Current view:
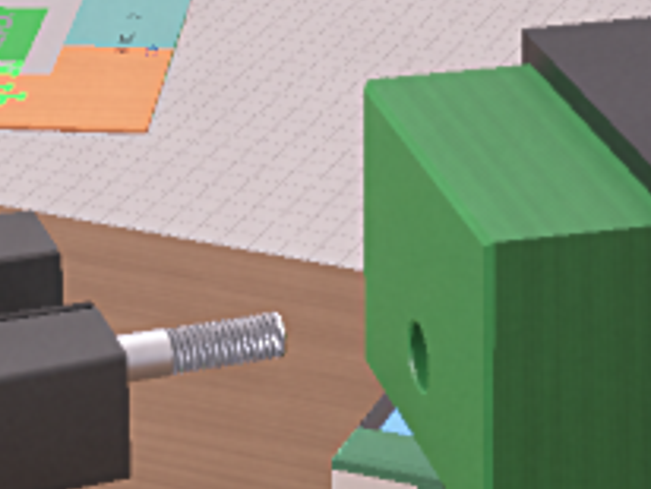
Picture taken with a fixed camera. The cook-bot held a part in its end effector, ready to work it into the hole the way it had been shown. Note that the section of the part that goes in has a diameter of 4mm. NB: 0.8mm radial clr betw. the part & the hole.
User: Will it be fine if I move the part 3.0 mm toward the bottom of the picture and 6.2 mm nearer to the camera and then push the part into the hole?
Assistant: Not yet. Swing the part's back end 3° toward the top of the picture and 4° further from the camera, pivoting on its tip. Then make that move, and push it straight in.
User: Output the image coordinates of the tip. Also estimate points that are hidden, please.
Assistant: (279, 334)
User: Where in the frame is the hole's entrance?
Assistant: (418, 356)
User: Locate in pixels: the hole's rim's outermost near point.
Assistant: (427, 355)
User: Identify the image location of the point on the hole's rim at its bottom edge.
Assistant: (422, 390)
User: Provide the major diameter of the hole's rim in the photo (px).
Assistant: 69
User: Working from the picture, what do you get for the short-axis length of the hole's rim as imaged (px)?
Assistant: 17
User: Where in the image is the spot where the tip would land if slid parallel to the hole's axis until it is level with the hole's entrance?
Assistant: (394, 322)
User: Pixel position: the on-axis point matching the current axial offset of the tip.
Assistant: (300, 369)
